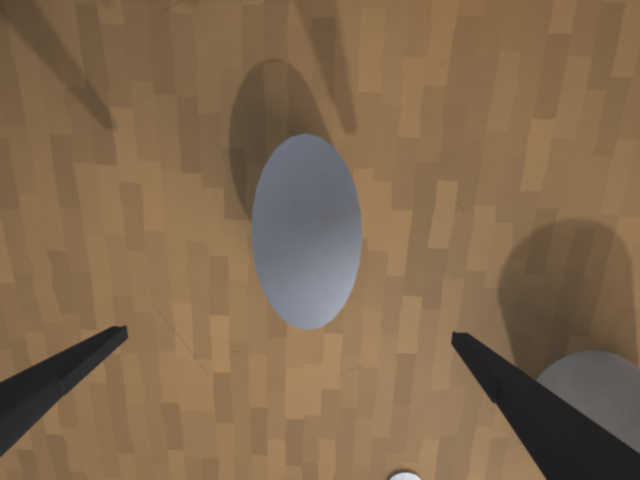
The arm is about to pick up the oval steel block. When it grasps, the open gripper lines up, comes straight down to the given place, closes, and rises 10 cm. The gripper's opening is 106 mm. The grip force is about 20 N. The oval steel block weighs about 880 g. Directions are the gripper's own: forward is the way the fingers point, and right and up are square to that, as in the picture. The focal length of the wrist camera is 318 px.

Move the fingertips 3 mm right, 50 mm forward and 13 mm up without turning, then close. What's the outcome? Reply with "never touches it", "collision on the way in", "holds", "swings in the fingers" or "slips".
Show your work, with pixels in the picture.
Open fingertips: (193, 251) and (418, 255)
Their height above the table: 23 mm
Way in: clear.
The fingers overlap it by 14 mm from their tips.
Width at the pads: 44 mm
Once gripped, the pads press on it about 5° from head-on.
Weight: about 880 g
Center of mass: (308, 230), 10 mm horizontally from the middle of where it's gripped
The pads can hold that.
Answer: holds

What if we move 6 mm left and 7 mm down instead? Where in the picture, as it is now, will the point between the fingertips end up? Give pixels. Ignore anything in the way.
(270, 352)

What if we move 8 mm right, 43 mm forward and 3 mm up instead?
(315, 278)

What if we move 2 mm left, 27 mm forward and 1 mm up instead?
(292, 297)

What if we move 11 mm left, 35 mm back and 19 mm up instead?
(218, 337)
